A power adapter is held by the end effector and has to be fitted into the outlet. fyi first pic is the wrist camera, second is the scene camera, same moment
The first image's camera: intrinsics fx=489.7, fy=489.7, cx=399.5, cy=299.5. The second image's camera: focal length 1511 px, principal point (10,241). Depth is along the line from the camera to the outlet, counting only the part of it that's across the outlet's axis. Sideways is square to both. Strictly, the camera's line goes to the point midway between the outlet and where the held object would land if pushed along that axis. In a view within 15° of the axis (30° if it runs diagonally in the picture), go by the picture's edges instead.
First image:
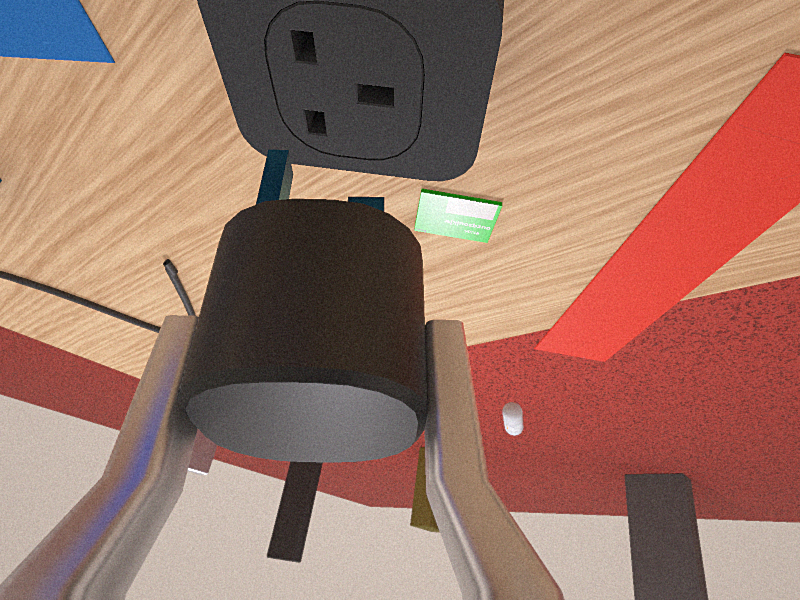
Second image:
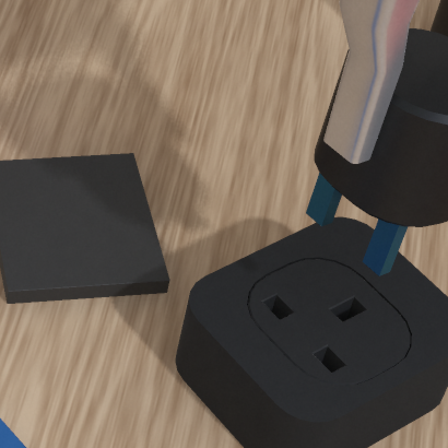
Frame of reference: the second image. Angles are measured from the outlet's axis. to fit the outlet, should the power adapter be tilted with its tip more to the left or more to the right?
right

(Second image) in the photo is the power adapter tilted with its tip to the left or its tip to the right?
left

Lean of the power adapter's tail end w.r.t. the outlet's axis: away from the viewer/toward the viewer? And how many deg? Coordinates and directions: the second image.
away, 8.8°

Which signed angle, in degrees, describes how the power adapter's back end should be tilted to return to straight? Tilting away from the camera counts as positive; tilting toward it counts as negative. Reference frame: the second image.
-8.8°

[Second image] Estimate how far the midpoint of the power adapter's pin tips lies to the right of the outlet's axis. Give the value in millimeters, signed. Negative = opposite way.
3.6

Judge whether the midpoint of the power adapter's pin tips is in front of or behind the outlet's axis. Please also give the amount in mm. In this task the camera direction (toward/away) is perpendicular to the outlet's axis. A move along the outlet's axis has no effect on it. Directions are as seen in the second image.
behind, 2.2 mm

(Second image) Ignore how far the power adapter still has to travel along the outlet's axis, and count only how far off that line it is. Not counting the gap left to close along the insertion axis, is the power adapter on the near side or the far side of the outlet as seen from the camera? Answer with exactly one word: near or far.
far
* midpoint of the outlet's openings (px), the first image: (346,92)
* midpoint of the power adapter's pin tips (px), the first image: (332,200)
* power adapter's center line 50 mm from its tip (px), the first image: (309,417)
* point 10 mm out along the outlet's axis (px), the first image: (338,118)
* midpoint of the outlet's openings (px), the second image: (329,318)
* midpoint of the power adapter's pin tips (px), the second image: (371,234)
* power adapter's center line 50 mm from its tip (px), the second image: (431,77)
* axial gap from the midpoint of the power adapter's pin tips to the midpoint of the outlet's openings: 34.6 mm
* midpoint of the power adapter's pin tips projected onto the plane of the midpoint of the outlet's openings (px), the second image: (343,317)
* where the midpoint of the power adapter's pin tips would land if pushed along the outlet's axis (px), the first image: (361,99)

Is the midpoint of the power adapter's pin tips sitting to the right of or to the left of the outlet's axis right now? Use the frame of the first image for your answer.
right

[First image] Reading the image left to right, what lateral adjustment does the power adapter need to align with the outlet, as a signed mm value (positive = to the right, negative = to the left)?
-4.1 mm
